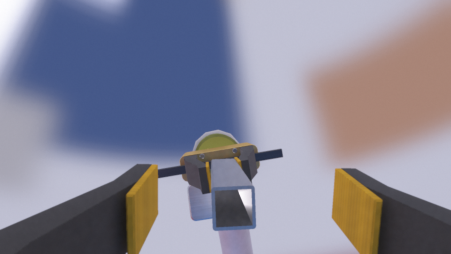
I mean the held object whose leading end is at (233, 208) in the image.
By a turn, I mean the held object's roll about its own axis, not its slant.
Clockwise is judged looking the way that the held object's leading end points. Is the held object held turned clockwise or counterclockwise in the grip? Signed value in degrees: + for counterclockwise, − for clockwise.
7.0
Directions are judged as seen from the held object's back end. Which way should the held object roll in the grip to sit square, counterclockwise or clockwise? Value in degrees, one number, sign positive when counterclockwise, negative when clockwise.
-7.0
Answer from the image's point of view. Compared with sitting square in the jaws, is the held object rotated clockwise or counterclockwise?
clockwise
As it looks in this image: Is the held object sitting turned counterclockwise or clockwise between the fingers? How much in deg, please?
7.0° clockwise
